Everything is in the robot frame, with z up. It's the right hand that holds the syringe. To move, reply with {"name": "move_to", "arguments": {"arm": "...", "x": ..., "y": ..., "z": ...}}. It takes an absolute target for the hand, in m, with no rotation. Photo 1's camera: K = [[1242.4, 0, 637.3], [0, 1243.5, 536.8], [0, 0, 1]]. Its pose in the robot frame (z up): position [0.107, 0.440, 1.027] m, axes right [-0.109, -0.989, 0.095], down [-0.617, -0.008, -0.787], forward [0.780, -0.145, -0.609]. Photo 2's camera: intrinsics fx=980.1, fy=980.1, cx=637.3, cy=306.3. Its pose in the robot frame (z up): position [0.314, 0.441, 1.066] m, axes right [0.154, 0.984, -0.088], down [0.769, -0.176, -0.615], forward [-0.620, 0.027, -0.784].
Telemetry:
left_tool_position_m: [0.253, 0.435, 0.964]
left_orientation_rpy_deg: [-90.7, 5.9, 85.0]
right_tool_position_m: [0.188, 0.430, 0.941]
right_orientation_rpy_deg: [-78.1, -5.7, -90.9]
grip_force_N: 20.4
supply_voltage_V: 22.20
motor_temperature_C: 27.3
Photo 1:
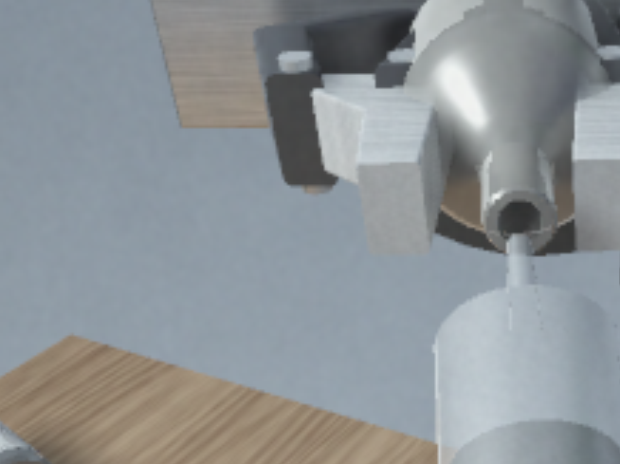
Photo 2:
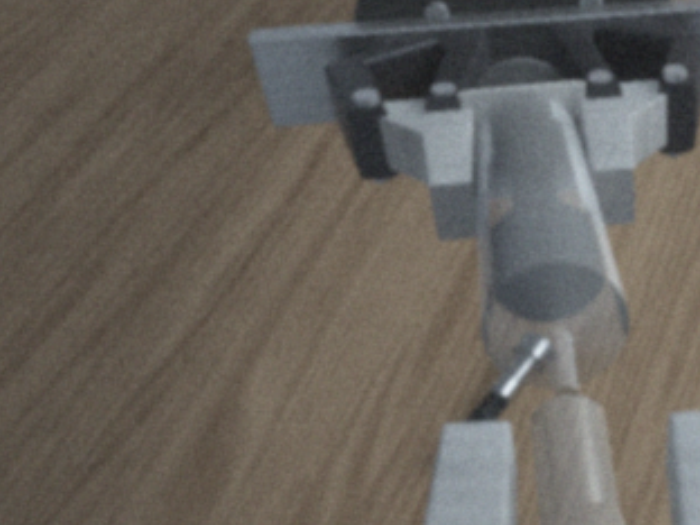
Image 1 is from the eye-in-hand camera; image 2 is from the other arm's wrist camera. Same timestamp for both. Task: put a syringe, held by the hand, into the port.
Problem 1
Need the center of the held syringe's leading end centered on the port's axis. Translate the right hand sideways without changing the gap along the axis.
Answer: {"name": "move_to", "arguments": {"arm": "right", "x": 0.188, "y": 0.430, "z": 0.942}}
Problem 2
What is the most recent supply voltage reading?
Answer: 22.20 V
